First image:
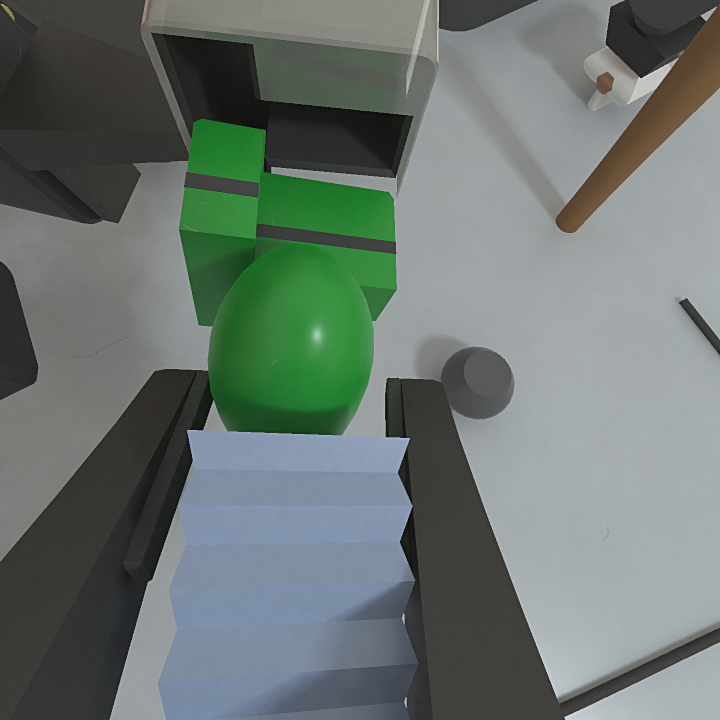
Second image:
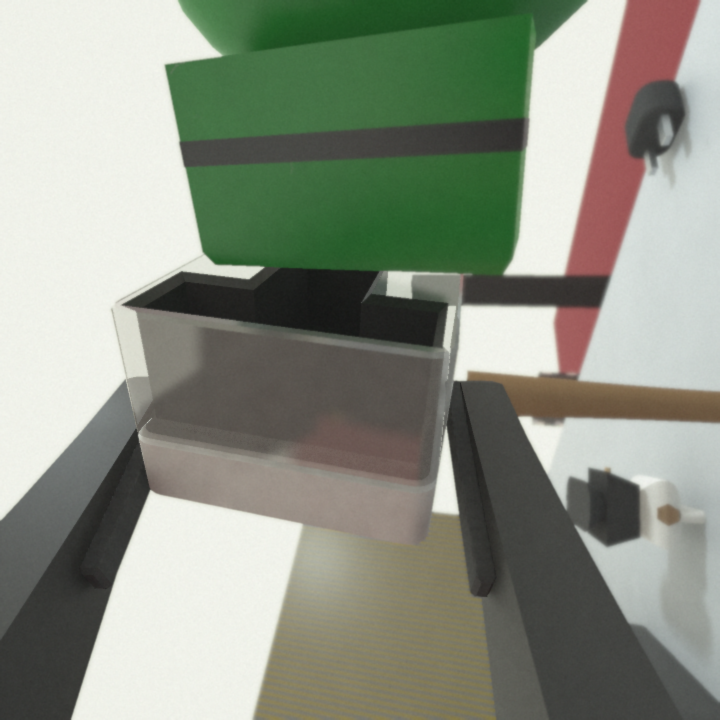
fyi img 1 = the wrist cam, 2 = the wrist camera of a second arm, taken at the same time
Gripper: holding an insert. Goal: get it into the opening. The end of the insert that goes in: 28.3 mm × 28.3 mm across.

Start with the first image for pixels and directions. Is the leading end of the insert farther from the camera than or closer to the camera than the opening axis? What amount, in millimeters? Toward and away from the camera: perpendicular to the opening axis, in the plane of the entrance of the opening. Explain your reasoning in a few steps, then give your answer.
The first image: tip at (297, 201), opening at (297, 139)
The second image: tip at (388, 237), opening at (320, 274)
Let g be the gap along the axis, d the offset away from the first image's camera, and s the offset to the right in the first image
s ≈ 0.6 mm
In the first image it looks 8.8 mm out along the axis: 0.8 g + 0.6 d = 8.8
In the second image it looks 7.6 mm across the axis (right is positive): 0.94 d + 0.35 s = 7.6
Solving: g = 5.1 mm, d = 7.9 mm
Answer: farther, 7.9 mm

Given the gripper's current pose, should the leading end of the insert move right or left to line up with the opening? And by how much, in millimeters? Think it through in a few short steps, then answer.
Tip at (297, 201), opening at (297, 139)
Gap along the axis ≈ 5.1 mm
Pushed straight in, it lands at (299, 172)
Its miss has a component of 3.9 px right
Scale that way ≈ 6.68 px/mm
Offset = 3.9 / 6.68 = 0.6 mm
Answer: left, 0.6 mm

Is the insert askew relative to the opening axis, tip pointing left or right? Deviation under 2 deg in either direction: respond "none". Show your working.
Tip at (297, 201)
50 mm back along its center line: (280, 540)
If it were straight, that would be at (272, 536)
The difference has a component of 8.5 px right
At about 7.84 px/mm, that's 8.5 / 7.84 = 1.1 mm
Its back end leans asin(1.1 / 50) = 1° that way, so its tip points left
Answer: none

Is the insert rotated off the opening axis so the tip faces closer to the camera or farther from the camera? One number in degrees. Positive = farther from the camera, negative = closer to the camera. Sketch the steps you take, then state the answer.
If it were straight, the insert would be seen about 60° from end-on
It's seen about 53° from end-on
Its back end leans 60 - 53 = 7° closer to the camera, so its tip points farther from the camera
Answer: 7

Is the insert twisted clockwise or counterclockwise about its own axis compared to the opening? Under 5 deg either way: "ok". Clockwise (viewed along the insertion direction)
clockwise

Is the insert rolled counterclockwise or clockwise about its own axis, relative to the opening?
clockwise
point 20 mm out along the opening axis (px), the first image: (287, 269)
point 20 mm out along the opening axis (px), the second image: (321, 80)
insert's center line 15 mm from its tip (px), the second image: (383, 83)
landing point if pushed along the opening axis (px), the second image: (385, 281)

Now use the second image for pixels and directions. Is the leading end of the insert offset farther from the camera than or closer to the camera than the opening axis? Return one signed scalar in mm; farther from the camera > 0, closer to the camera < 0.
-1.7

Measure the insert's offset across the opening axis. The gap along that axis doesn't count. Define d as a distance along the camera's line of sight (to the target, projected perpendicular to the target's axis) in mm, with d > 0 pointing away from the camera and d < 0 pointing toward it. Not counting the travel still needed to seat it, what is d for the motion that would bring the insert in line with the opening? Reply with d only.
1.7

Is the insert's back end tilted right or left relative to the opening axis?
left

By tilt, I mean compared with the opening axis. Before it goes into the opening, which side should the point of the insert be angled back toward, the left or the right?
It should be angled back toward the left.
